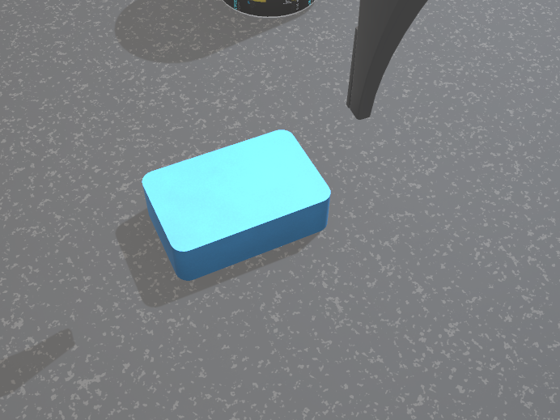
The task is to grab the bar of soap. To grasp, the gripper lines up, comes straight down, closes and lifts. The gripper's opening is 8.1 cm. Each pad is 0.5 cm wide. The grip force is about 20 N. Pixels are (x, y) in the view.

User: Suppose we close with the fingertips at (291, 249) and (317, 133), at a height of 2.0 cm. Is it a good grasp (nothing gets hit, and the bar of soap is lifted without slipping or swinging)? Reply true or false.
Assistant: false
